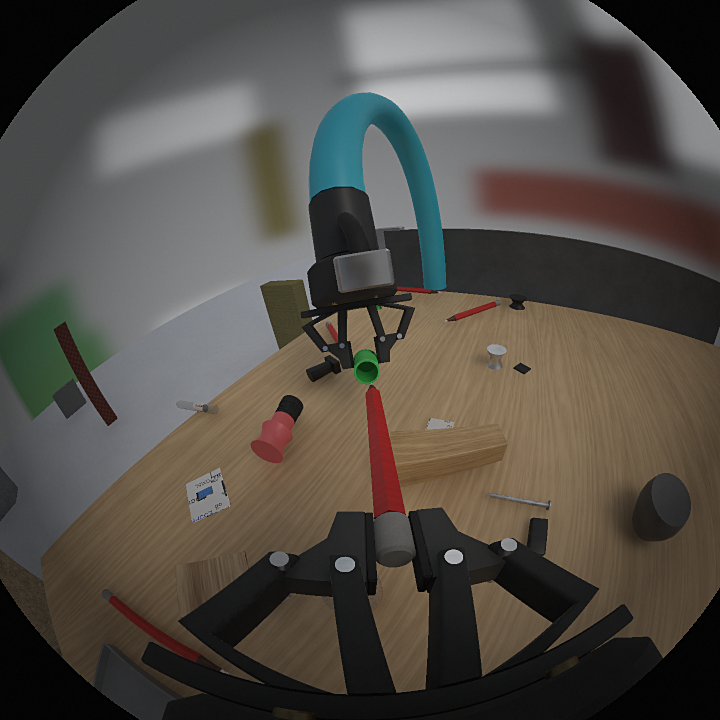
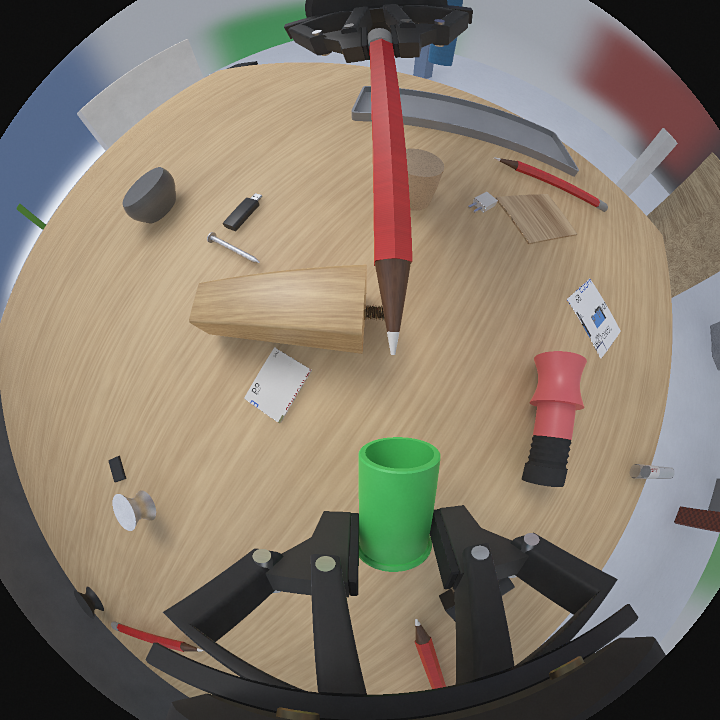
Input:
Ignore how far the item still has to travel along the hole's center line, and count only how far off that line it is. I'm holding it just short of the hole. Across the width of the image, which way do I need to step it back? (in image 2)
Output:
To the right.

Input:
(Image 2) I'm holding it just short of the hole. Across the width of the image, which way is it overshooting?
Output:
To the left.

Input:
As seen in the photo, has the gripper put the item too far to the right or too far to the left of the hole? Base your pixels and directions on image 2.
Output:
It has put it too far to the left.

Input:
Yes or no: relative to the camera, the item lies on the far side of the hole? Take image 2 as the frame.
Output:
Yes

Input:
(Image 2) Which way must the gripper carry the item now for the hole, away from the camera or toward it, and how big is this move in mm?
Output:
Toward the camera, 2 mm.
